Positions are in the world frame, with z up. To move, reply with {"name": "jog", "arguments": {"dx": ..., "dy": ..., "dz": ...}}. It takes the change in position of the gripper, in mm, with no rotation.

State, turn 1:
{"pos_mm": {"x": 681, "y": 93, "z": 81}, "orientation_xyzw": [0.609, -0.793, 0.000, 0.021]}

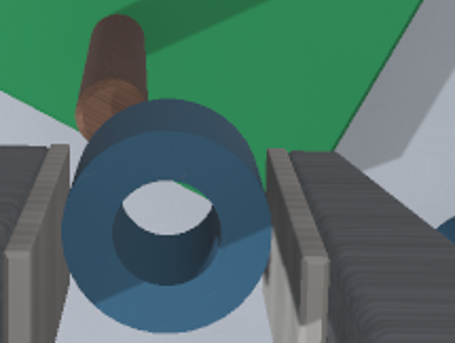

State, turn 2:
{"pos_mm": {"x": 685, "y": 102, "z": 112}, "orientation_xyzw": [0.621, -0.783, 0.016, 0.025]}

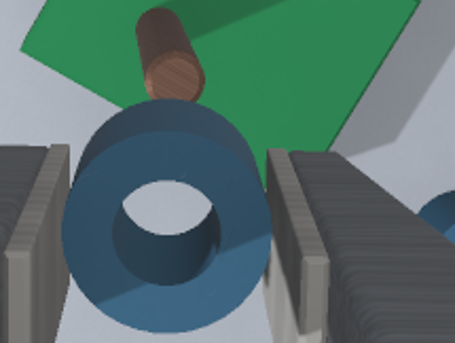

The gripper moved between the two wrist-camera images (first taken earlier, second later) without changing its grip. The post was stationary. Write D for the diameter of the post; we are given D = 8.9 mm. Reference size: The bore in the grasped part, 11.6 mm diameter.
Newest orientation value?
[0.621, -0.783, 0.016, 0.025]

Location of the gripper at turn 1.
{"x": 681, "y": 93, "z": 81}

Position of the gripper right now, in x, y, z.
{"x": 685, "y": 102, "z": 112}
